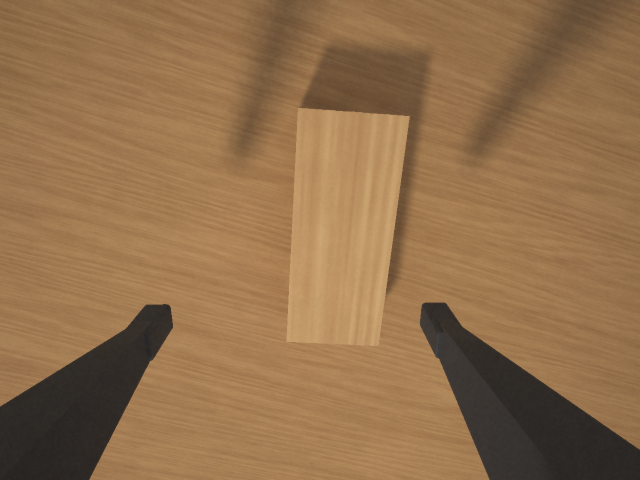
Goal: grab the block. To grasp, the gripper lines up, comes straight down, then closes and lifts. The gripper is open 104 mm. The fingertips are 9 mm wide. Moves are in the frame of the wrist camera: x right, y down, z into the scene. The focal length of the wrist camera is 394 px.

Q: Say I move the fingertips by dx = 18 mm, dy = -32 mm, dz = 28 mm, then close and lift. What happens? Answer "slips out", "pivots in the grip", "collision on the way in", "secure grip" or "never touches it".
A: secure grip

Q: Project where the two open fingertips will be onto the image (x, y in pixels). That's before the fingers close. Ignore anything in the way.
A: [231, 239] and [442, 238]

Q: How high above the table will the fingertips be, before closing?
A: 22 mm
